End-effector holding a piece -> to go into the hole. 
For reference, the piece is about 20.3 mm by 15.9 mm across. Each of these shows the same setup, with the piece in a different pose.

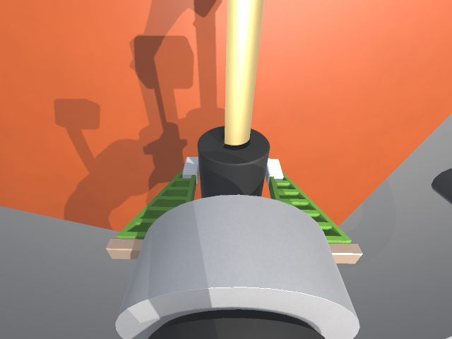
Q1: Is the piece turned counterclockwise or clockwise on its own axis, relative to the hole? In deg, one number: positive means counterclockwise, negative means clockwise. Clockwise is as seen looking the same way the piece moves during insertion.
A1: 0
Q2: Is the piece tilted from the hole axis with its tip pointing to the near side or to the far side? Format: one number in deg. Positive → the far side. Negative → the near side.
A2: 0
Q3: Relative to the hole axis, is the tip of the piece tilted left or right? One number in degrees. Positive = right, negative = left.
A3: 0
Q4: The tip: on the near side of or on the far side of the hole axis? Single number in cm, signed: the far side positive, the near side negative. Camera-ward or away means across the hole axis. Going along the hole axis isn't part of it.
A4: 0.0

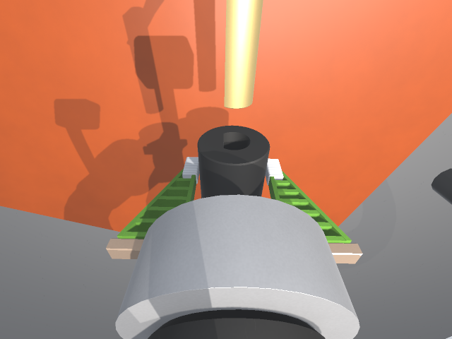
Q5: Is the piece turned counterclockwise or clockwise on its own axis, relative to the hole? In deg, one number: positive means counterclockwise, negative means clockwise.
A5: 0
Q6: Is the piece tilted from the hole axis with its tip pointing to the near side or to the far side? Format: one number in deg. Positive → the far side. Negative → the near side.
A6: 0
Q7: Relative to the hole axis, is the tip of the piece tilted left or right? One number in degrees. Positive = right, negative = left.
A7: 0
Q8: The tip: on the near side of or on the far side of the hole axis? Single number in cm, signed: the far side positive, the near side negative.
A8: 0.0

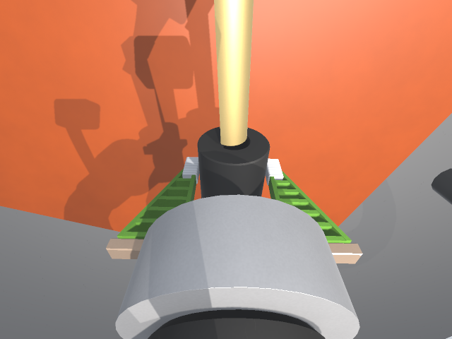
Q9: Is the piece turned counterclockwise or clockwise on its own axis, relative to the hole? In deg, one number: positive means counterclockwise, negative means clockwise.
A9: -3
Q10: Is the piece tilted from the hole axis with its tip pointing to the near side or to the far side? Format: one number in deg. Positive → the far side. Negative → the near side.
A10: 3
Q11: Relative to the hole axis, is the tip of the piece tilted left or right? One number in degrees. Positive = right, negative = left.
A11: 2

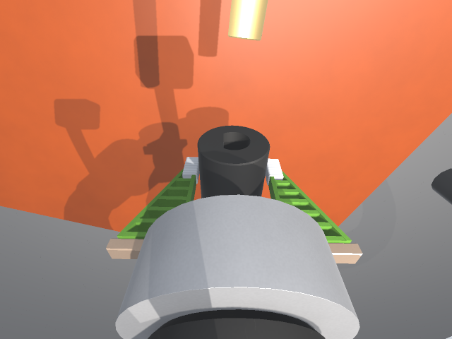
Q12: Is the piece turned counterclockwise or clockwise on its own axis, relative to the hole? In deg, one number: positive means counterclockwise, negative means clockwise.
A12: -1
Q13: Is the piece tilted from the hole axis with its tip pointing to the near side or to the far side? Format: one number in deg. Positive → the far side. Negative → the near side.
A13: -6
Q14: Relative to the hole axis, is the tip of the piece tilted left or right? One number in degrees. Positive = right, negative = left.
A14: -5

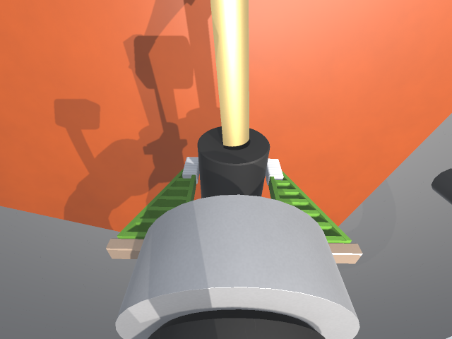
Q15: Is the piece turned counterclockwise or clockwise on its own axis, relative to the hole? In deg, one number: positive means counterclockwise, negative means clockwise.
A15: -5
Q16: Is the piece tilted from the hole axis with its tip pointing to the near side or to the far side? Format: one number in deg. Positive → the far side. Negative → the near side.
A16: -2
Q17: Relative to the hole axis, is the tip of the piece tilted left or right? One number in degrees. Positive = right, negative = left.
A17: 5
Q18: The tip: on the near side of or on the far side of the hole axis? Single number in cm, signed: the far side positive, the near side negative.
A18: 0.1

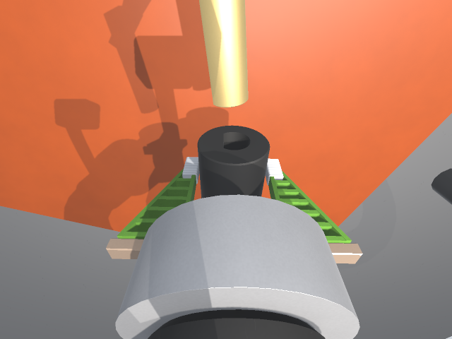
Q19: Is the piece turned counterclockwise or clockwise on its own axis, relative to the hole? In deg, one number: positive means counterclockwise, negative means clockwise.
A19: -24
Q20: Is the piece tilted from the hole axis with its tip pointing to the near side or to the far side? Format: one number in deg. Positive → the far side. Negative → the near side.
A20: 0
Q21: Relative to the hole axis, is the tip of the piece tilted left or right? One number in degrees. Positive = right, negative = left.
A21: 7
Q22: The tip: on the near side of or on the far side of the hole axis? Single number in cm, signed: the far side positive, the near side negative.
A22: -0.4

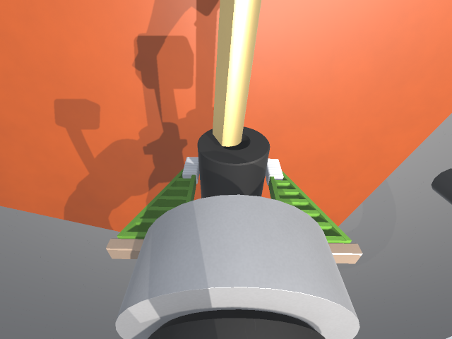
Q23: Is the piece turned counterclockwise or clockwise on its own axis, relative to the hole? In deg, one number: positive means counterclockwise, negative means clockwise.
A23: 23
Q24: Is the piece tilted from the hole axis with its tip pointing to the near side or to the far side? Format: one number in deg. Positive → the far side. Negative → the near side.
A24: -4
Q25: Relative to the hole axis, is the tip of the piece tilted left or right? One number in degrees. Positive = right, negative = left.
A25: -4
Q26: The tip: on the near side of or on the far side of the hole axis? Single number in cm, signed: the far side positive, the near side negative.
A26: -0.2

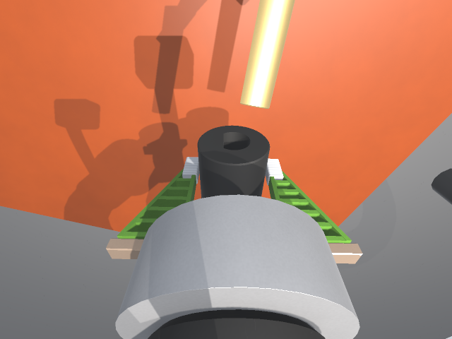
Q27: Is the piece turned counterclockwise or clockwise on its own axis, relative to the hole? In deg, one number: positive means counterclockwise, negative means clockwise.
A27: -10
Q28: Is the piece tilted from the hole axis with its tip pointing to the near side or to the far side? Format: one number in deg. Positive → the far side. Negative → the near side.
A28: -20
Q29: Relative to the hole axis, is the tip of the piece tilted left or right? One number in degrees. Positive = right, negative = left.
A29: -7
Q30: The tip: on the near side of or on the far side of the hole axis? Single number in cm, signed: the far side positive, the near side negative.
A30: -0.3
